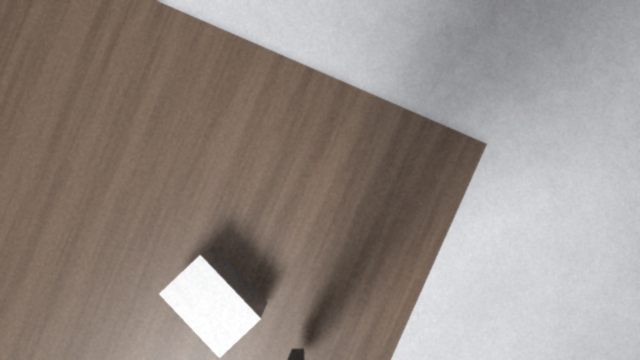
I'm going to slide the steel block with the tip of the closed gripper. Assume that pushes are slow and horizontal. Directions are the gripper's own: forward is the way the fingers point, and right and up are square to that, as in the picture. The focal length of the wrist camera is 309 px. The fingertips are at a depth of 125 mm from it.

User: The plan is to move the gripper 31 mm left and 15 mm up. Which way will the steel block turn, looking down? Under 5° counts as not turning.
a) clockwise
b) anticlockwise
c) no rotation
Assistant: a
